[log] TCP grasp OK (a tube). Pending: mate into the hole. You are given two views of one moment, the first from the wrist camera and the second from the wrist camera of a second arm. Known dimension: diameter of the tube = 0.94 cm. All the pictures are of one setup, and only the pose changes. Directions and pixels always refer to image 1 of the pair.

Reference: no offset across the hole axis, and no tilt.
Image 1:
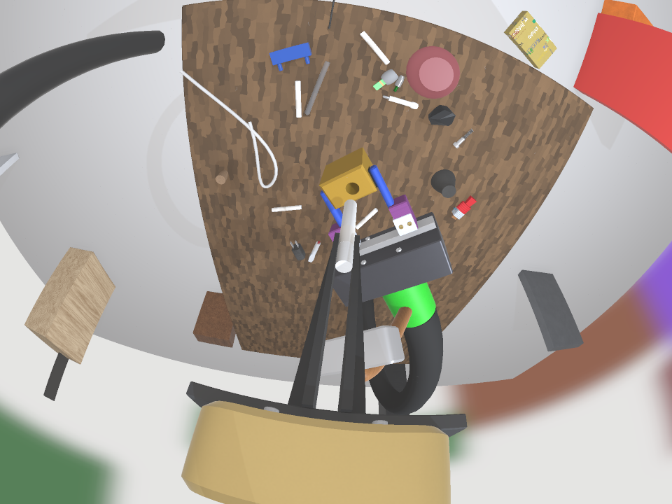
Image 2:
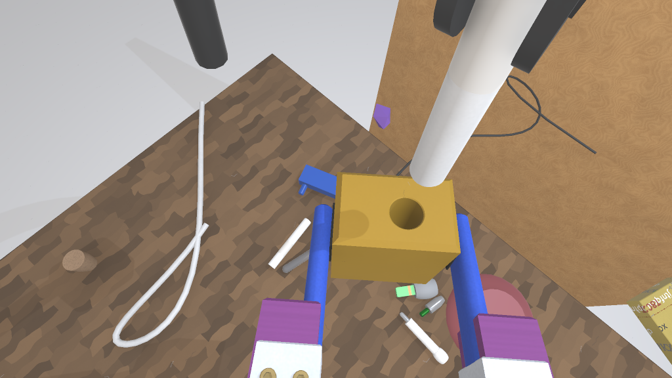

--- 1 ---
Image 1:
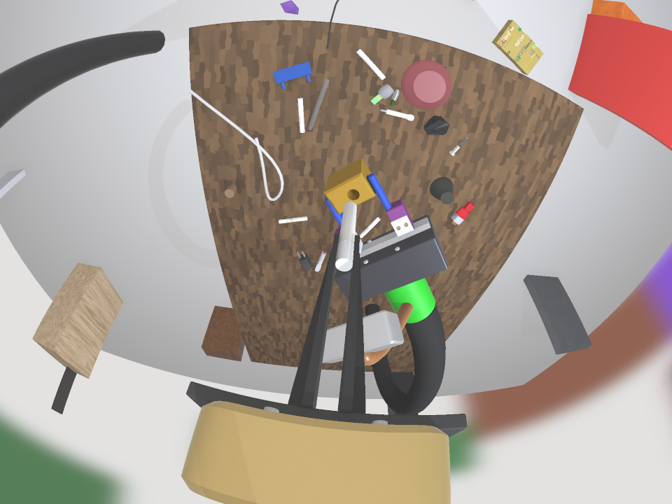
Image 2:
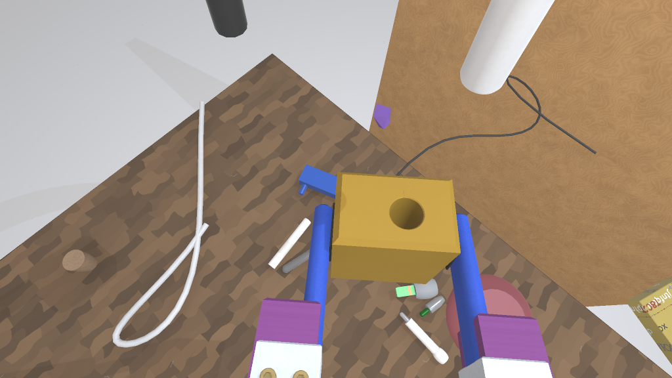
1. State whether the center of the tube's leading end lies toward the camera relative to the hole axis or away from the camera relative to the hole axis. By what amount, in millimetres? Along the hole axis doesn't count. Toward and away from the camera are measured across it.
Toward, 13.0 mm
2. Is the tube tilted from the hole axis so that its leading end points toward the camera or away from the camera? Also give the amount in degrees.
0°
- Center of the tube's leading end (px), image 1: [350, 206]
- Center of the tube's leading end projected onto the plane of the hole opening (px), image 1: [353, 181]
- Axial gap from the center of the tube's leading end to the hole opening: 46.9 mm

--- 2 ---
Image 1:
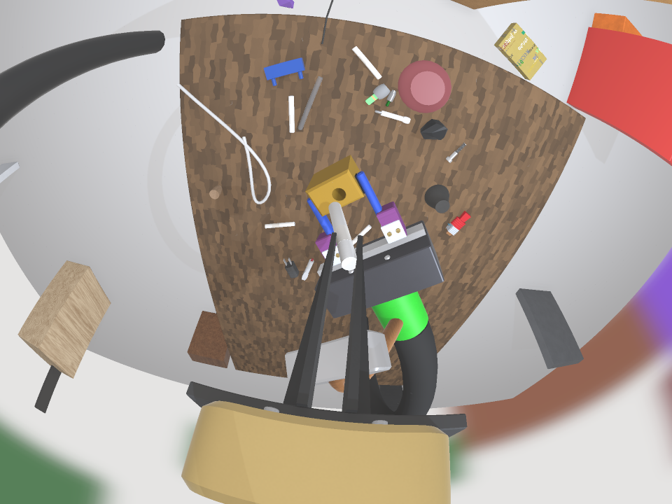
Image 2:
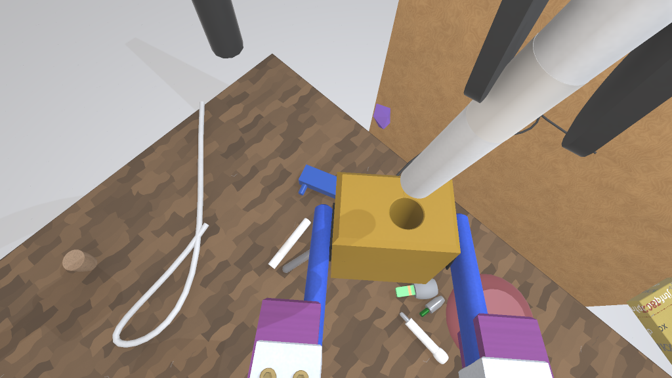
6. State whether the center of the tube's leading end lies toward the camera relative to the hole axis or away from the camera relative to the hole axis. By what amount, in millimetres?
Away, 1.4 mm
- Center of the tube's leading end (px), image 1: [334, 206]
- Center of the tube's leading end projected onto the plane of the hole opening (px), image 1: [337, 195]
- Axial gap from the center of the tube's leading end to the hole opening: 20.1 mm

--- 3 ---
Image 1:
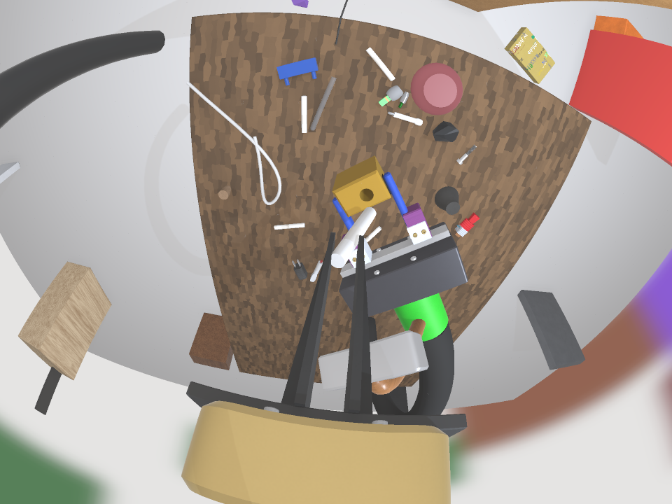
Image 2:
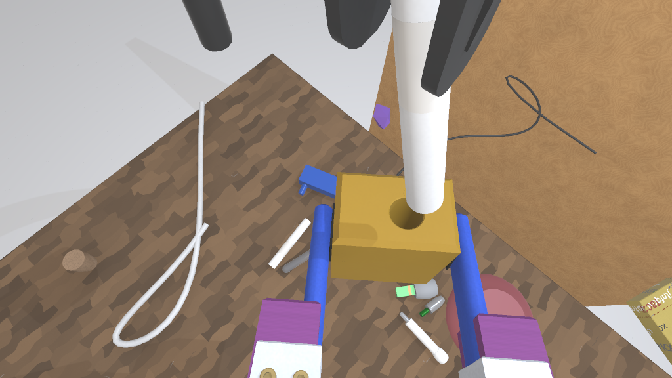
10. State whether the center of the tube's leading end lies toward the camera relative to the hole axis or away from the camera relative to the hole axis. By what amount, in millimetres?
Away, 5.0 mm
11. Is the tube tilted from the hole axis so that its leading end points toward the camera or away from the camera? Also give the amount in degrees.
Away, 3°
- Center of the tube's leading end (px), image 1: [370, 212]
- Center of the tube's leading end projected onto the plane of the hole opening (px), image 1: [370, 200]
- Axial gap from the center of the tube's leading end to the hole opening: 20.5 mm

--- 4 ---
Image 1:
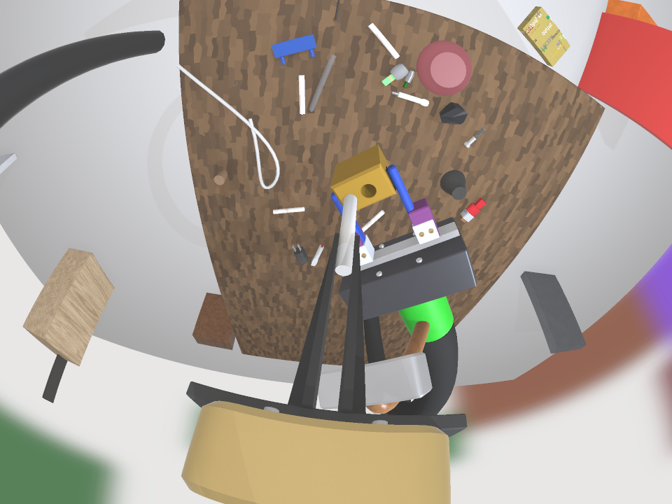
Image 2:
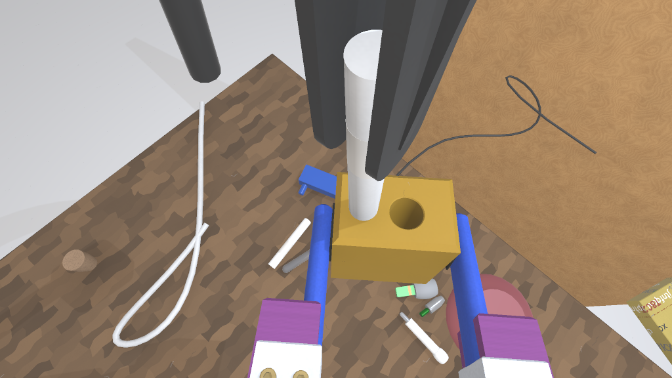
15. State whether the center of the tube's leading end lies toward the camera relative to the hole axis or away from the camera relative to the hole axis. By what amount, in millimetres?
Away, 6.8 mm
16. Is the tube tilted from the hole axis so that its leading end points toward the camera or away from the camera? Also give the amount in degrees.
Toward, 7°
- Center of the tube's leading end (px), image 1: [350, 198]
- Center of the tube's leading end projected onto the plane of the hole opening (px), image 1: [350, 198]
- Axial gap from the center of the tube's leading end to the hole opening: 0.7 mm

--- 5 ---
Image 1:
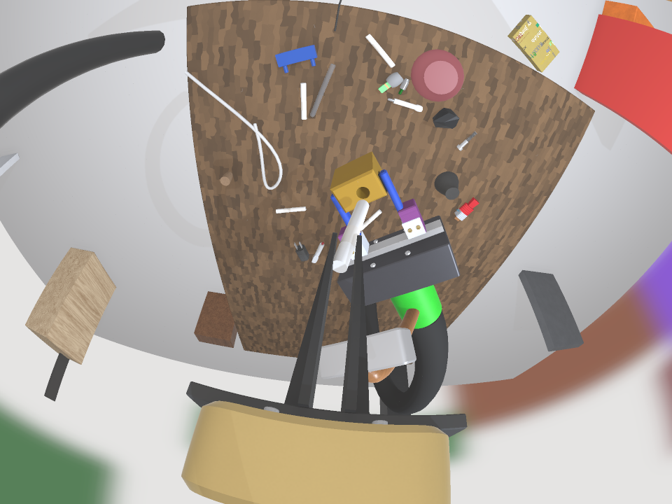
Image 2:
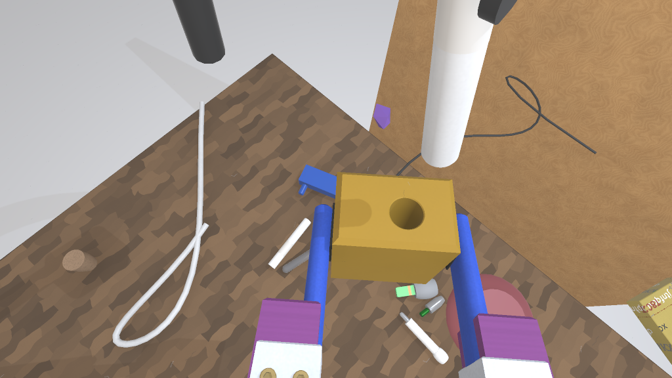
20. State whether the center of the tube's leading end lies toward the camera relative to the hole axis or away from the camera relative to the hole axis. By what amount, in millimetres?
Toward, 5.1 mm
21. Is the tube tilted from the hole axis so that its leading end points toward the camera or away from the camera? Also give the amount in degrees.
Toward, 1°
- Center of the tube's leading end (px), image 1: [363, 204]
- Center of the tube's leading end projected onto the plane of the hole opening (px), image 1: [363, 187]
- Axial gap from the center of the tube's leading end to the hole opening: 27.7 mm
